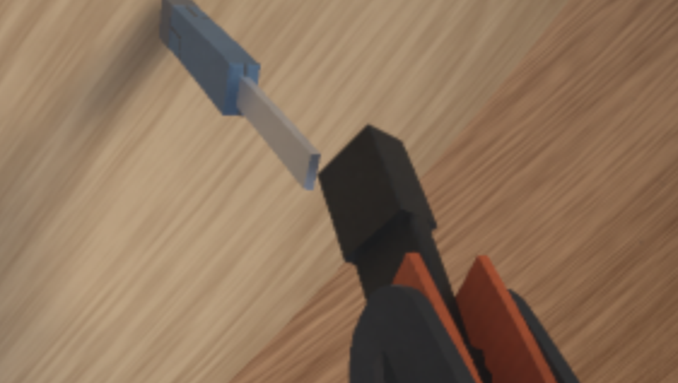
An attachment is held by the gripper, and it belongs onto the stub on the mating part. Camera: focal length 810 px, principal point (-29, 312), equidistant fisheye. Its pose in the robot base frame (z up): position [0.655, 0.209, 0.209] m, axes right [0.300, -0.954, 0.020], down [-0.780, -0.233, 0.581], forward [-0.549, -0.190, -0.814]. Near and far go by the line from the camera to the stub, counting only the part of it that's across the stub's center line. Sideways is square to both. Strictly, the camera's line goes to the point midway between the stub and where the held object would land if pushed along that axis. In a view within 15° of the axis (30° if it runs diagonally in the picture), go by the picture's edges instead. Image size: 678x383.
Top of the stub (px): (312, 172)
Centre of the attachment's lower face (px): (359, 157)
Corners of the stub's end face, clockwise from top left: (310, 153), (321, 154), (313, 189), (303, 189)
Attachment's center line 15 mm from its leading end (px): (385, 229)
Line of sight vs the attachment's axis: 50°
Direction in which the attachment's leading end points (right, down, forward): [0.02, -0.83, 0.55]
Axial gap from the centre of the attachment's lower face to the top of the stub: 2.7 mm
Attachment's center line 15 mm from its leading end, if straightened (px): (400, 201)
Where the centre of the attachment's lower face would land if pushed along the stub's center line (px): (352, 150)
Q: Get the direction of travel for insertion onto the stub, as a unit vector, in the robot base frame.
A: [0.00, 0.00, -1.00]
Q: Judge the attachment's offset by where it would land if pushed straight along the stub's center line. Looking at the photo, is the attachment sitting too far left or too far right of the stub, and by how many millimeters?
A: Too far right, 7.5 mm
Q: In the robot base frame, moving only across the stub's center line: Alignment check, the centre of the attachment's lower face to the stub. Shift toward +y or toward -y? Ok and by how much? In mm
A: 5.1 mm +y
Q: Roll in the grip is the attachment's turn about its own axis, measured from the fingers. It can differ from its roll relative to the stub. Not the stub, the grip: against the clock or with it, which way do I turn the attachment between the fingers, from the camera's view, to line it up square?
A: against
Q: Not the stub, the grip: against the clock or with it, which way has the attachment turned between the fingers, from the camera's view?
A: with
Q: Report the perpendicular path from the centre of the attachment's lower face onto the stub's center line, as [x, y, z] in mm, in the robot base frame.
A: [-6.0, 5.1, 0.0]
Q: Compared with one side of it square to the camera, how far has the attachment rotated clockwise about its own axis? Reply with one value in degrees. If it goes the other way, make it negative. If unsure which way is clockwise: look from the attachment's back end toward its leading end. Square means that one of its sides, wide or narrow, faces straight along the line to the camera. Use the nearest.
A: -33
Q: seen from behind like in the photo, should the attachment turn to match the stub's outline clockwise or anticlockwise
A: anticlockwise
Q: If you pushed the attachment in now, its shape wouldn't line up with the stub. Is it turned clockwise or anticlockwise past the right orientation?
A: It's turned clockwise past it.
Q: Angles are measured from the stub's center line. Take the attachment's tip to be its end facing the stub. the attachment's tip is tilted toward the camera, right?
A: yes
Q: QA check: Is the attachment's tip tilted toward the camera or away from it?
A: The tip is tilted 12° toward the camera.
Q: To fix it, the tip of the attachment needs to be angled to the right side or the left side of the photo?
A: It needs to be angled to the left side.
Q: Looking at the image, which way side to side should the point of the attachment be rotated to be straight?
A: Left
